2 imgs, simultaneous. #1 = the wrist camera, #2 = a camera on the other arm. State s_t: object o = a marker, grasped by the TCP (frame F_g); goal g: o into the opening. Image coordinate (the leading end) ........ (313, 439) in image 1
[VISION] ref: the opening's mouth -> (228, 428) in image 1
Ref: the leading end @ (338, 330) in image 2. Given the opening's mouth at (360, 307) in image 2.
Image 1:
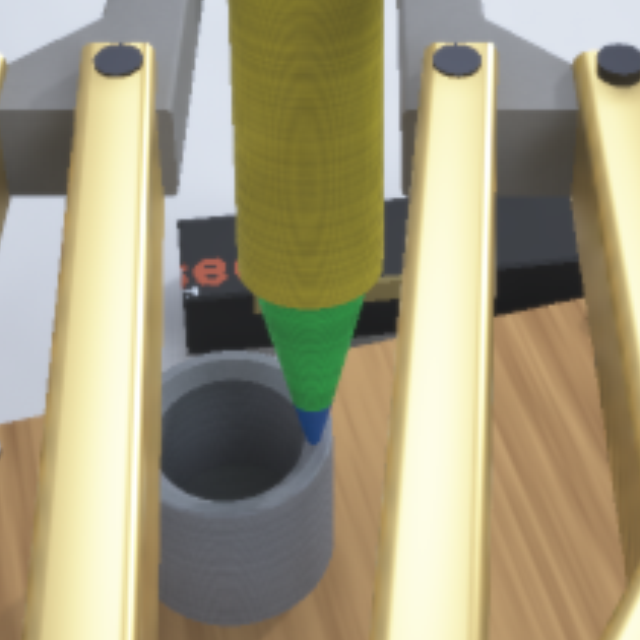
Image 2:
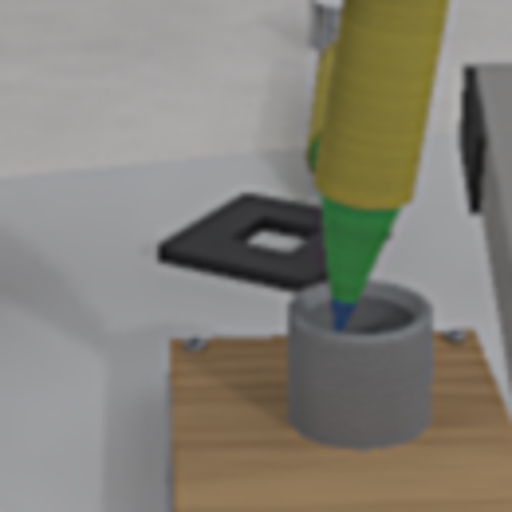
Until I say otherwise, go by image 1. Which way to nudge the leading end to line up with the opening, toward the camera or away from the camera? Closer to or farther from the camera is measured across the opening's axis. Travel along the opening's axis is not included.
away

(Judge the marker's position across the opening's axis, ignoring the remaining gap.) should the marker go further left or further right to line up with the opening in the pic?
further left

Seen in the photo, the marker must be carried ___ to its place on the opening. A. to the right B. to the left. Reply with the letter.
B

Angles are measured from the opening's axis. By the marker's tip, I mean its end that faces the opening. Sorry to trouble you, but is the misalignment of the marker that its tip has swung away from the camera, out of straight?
No

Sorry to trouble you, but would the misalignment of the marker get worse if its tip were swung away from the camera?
No

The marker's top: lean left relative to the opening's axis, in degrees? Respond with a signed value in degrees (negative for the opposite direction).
-0.6
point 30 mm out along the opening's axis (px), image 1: (218, 269)
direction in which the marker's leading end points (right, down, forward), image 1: [0.00, 0.91, 0.41]
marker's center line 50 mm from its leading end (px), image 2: (382, 80)
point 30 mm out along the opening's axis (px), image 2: (361, 161)
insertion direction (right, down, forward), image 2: [0.00, 0.95, 0.31]
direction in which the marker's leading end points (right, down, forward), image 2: [-0.14, 0.93, 0.33]
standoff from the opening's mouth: 0 mm
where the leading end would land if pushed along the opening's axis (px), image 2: (338, 331)
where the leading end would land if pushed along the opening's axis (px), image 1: (313, 441)

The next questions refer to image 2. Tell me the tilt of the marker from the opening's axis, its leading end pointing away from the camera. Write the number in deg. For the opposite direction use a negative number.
1.3
